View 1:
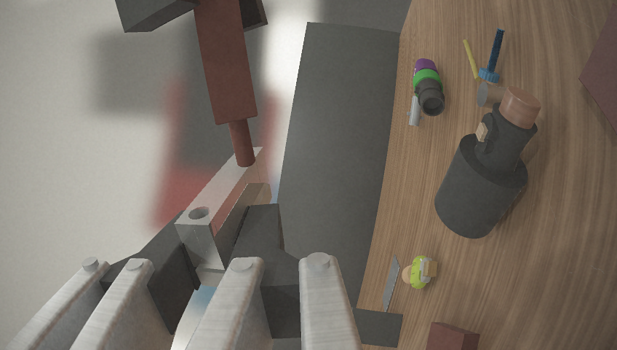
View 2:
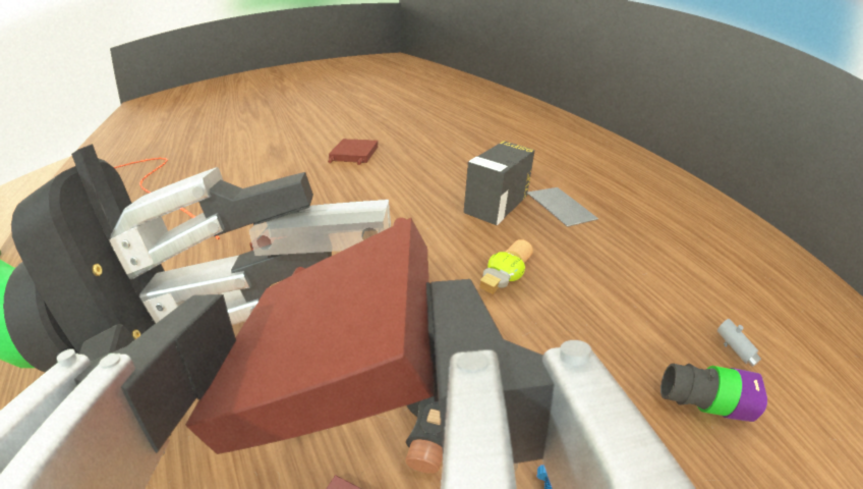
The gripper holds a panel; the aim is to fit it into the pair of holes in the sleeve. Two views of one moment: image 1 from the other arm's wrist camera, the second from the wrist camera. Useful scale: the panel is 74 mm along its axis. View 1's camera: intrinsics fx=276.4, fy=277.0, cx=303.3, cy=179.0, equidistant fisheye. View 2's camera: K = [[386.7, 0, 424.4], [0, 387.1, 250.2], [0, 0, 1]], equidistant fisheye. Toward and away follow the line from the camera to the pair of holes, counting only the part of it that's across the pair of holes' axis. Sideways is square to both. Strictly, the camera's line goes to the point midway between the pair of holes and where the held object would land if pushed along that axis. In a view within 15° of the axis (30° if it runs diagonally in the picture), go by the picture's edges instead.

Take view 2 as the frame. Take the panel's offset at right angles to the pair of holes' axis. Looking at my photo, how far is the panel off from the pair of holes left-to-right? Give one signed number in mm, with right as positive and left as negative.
+12.5 mm
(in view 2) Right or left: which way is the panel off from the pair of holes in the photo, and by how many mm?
Right, 12.5 mm
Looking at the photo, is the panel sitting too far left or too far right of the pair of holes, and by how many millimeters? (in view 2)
Too far right, 12.5 mm
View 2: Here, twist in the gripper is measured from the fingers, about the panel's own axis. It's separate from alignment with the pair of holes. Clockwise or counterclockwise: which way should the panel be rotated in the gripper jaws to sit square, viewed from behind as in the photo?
Clockwise
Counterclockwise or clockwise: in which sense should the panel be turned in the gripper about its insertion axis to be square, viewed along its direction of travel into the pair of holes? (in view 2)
Clockwise
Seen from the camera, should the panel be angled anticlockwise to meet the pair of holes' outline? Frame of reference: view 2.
No
